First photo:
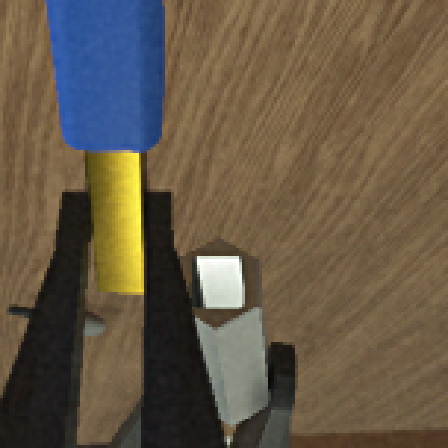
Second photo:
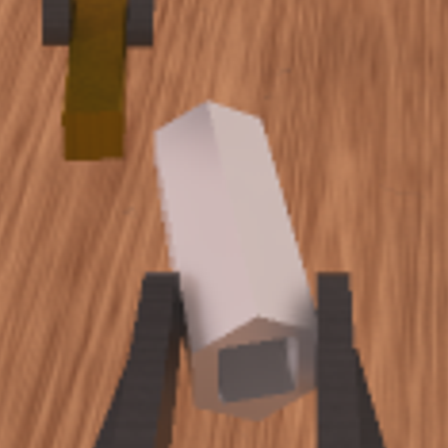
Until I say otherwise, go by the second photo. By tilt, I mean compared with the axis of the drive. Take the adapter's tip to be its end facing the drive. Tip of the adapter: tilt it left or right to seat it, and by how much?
Right by 6°
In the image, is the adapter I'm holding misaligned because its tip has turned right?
No
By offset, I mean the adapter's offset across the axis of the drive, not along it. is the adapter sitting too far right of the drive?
yes
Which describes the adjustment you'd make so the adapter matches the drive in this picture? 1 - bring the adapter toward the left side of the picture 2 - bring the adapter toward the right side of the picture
1
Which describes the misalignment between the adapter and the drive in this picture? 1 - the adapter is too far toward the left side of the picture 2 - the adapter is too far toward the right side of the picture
2
